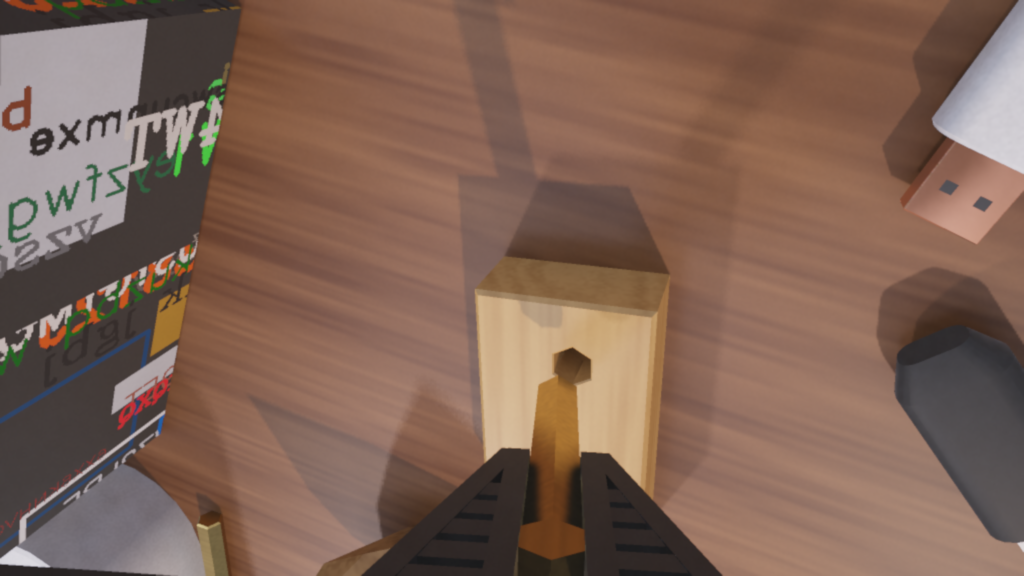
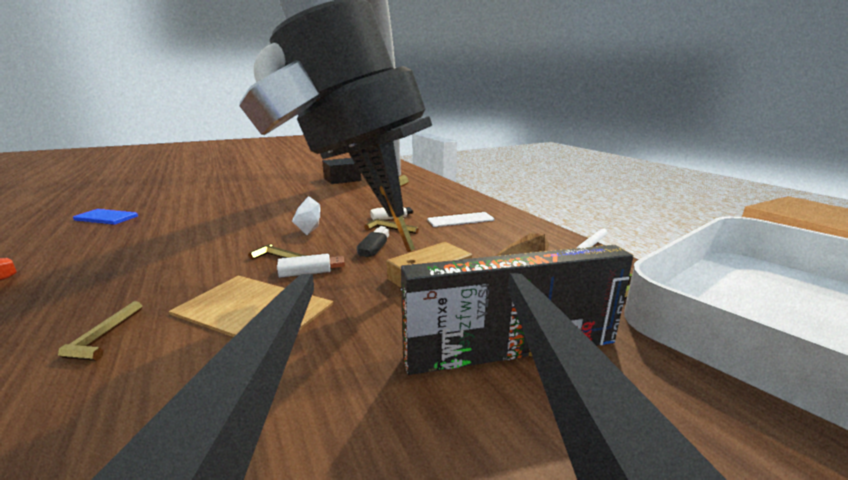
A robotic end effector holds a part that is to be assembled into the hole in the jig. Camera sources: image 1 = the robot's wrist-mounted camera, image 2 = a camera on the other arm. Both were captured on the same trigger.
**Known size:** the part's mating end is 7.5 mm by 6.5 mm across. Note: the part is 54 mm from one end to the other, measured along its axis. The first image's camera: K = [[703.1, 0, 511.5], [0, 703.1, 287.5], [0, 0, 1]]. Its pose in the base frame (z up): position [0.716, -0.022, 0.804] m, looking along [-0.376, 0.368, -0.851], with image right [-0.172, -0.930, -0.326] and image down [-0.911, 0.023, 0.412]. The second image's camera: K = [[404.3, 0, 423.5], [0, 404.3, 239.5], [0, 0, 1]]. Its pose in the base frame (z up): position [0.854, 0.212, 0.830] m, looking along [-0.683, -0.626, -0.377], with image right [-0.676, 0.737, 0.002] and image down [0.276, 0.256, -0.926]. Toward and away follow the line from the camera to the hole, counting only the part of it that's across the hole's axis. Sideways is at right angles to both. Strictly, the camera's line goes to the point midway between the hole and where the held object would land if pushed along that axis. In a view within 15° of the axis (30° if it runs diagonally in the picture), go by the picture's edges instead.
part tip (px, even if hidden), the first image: (557, 395)
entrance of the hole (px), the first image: (571, 367)
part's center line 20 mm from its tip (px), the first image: (555, 444)
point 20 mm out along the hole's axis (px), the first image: (539, 431)
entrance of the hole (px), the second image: (411, 261)
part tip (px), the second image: (411, 250)
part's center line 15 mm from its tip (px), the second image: (404, 232)
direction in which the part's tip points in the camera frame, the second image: [0.34, 0.89, 0.31]
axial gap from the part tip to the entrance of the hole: 9 mm
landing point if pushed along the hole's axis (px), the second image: (411, 261)
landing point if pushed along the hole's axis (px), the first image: (571, 366)
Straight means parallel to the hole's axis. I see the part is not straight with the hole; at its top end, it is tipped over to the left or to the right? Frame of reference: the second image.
It is tipped to the left.
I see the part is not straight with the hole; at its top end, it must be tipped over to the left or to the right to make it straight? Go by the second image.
It must be tipped to the right.
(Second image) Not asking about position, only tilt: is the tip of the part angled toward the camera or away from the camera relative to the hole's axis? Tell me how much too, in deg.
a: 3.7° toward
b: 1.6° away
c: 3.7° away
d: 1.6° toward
a
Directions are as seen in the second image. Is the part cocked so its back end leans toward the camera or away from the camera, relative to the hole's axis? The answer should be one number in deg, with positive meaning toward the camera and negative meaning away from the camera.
-3.7
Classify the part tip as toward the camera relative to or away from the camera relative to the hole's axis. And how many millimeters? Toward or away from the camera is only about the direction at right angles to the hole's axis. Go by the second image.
0 mm
